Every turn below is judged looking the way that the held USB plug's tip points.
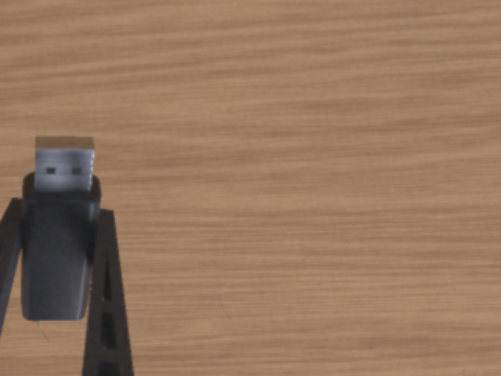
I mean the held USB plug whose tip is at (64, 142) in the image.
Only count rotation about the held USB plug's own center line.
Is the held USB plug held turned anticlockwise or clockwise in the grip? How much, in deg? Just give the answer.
9 degrees clockwise
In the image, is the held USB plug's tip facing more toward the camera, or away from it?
toward
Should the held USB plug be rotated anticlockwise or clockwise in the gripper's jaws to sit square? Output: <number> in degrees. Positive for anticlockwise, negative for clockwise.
9
